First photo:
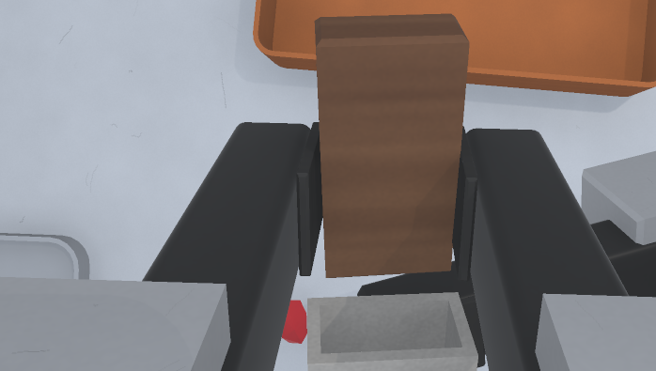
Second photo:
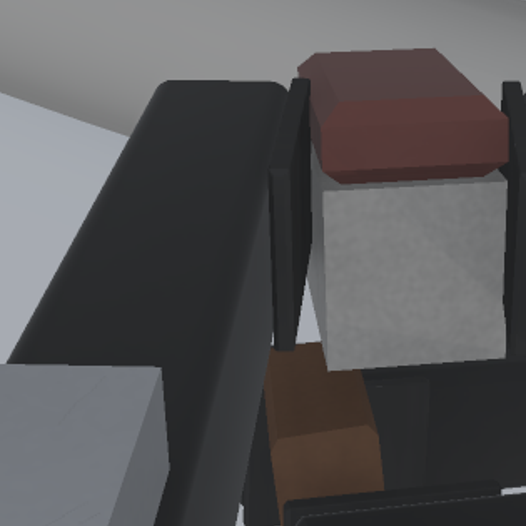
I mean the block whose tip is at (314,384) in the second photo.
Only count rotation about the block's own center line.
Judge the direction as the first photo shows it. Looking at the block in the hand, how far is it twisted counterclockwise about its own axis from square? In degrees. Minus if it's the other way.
7
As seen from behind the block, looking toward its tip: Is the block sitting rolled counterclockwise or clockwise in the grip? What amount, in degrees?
counterclockwise, 7°
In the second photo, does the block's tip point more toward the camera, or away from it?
toward
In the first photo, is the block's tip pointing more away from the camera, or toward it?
away
